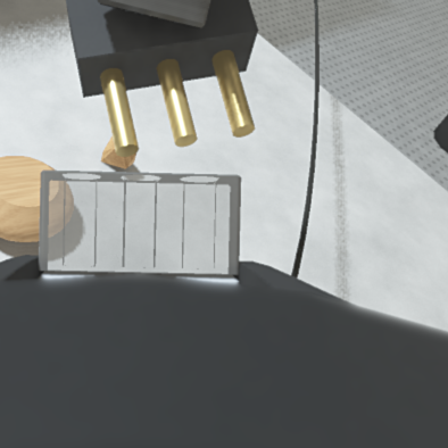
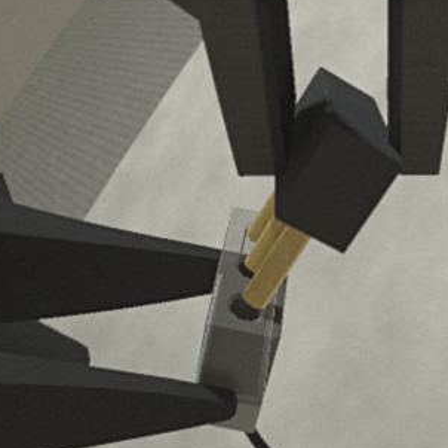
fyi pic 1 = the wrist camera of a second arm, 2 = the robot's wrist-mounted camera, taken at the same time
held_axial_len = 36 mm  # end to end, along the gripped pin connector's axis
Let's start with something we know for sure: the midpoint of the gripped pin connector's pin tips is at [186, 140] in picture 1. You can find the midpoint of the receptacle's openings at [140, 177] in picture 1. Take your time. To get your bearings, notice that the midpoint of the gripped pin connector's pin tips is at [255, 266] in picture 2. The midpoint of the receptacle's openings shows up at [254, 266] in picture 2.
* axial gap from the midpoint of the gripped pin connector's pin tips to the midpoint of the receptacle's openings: 8 mm
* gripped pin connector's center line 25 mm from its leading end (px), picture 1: [160, 39]
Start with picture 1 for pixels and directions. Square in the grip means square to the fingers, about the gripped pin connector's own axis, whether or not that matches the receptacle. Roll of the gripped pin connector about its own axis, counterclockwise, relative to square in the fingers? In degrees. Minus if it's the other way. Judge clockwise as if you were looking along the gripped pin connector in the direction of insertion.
9
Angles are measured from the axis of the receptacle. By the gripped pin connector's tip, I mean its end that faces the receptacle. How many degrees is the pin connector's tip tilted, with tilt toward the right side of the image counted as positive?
13°
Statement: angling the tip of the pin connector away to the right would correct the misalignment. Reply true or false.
false
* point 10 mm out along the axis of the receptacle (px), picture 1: [141, 128]
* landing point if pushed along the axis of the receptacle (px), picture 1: [185, 178]
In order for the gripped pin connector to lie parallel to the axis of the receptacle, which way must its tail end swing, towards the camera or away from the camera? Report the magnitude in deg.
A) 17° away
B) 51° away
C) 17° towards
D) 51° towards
C
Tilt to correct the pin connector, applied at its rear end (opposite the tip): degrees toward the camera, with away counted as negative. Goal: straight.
17°
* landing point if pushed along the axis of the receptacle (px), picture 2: [248, 295]
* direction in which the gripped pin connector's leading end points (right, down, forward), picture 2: [-0.55, 0.80, 0.23]
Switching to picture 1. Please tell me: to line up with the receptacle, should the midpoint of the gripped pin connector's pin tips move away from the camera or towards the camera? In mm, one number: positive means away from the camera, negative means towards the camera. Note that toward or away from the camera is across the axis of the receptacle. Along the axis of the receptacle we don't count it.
0
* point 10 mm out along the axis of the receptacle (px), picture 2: [263, 229]
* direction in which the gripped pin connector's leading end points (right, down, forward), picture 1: [0.19, 0.94, -0.29]
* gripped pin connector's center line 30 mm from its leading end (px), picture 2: [339, 136]
